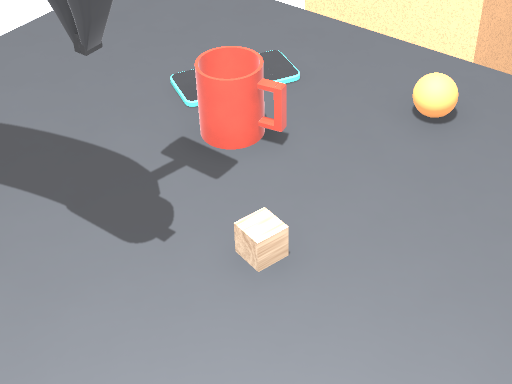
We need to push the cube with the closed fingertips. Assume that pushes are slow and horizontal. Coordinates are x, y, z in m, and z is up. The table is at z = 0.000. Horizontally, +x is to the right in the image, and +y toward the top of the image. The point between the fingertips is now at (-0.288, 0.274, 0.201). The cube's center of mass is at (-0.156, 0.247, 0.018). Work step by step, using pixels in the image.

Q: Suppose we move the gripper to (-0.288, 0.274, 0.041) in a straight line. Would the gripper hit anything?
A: Path of the gripper's tip: (88, 49) to (116, 203)
Height above the table: 0.201 m to 0.041 m
Nothing is in the way.
Answer: No
